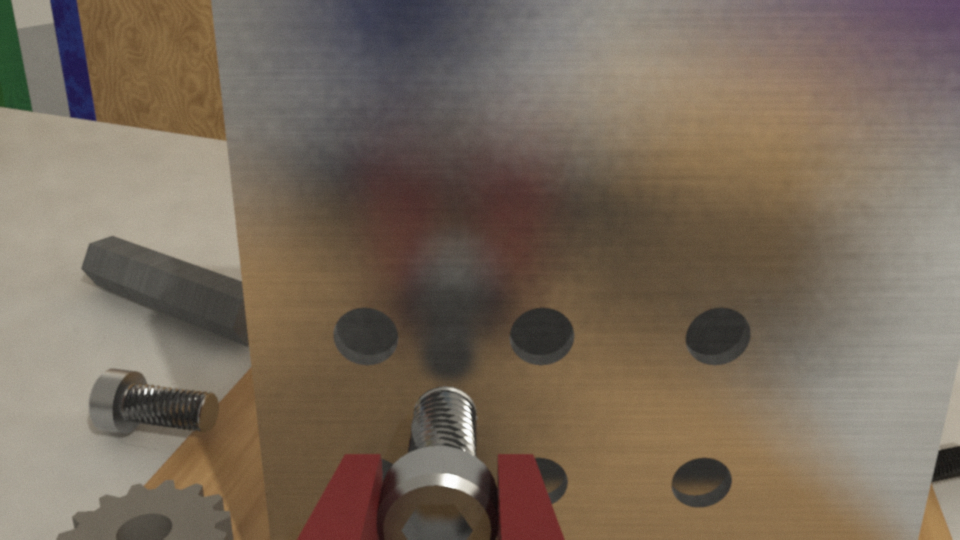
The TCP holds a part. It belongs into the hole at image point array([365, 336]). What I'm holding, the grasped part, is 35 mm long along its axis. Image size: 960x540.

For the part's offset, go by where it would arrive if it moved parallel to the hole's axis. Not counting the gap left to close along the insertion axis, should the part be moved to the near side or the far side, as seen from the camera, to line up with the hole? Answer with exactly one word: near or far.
near
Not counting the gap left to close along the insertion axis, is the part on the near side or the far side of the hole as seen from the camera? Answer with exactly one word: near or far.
far
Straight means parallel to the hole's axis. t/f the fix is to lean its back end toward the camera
false
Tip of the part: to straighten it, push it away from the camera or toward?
Toward
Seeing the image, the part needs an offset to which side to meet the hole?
The left
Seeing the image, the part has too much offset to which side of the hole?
The right
